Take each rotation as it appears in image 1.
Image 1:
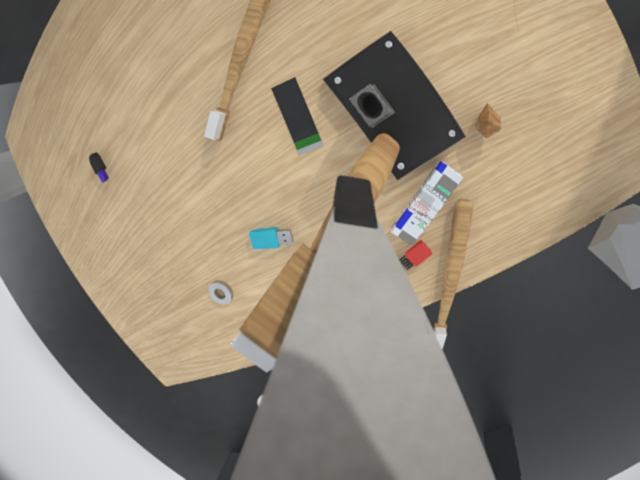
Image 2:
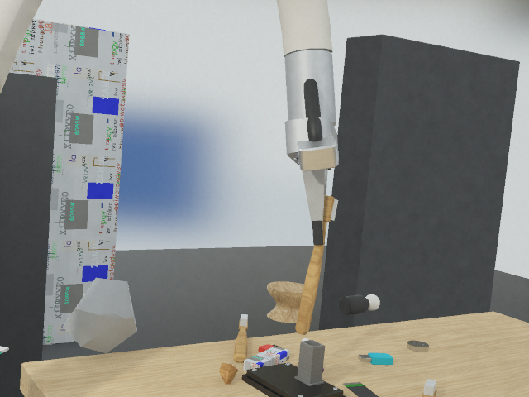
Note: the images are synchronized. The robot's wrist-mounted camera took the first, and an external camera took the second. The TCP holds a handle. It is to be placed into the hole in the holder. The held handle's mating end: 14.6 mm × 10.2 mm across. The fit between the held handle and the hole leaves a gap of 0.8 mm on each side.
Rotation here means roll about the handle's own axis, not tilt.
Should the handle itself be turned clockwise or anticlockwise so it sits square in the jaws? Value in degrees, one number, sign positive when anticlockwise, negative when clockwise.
27

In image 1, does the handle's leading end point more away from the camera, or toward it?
away

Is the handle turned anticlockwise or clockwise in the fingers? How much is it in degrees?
clockwise, 27 deg
